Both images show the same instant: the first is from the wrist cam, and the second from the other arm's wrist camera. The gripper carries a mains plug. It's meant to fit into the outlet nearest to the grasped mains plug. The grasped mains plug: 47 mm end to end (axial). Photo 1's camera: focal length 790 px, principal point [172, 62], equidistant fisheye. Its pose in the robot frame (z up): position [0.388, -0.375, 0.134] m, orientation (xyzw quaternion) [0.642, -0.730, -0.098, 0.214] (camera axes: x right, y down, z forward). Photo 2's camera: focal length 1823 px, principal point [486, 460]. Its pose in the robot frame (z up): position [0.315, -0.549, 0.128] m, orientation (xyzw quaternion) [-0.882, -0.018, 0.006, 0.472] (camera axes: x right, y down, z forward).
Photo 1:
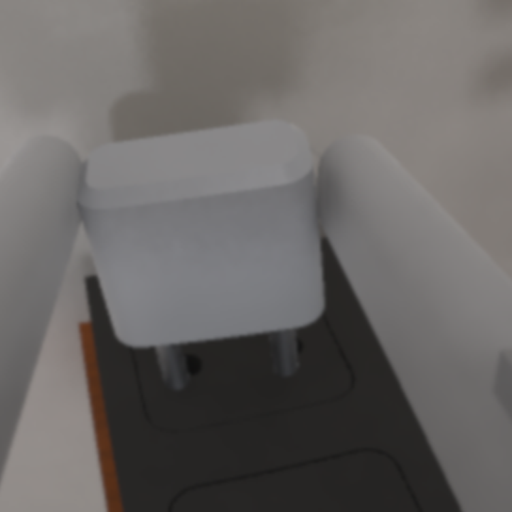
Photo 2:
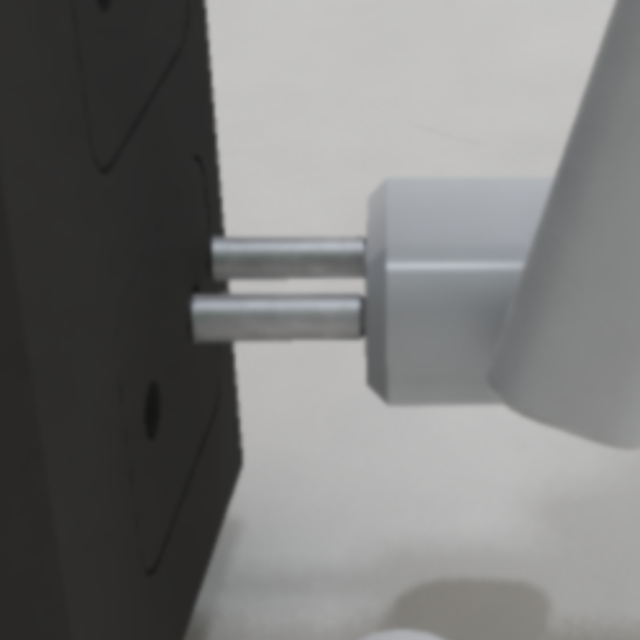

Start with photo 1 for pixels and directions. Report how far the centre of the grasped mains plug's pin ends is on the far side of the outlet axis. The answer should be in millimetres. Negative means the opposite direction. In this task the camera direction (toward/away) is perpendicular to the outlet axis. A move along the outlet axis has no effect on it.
-7.1
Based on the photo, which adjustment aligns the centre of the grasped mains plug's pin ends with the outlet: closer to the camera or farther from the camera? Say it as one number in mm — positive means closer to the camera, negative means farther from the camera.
-7.1
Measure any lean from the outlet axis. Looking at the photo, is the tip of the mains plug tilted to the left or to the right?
To the right.
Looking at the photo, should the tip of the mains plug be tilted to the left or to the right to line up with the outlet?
To the left.
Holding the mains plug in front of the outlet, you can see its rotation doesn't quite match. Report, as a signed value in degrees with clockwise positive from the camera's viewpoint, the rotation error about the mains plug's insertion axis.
+11 degrees
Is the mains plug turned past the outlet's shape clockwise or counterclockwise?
clockwise
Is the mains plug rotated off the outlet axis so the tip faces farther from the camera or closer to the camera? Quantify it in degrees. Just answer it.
farther, 1°
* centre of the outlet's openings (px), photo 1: [238, 356]
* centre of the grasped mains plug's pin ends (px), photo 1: [231, 375]
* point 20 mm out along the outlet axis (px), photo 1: [238, 274]
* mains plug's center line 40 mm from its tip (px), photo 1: [197, 194]
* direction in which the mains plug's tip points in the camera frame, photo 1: [0.16, 0.88, 0.44]
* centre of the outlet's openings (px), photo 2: [174, 359]
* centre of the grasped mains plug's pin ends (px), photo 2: [199, 286]
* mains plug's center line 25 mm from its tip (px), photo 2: [458, 285]
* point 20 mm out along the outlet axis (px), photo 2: [378, 368]
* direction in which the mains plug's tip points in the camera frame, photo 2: [-1.00, 0.01, -0.05]
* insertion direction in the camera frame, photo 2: [-1.00, -0.05, 0.06]
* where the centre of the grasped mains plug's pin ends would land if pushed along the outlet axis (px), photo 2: [175, 285]
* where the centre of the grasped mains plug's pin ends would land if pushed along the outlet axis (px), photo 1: [231, 384]
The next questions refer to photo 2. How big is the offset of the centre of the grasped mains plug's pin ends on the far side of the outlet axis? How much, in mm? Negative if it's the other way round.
-0.8
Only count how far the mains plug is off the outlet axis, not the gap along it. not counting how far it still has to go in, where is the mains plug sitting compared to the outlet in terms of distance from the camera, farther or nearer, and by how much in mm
nearer, 0.8 mm
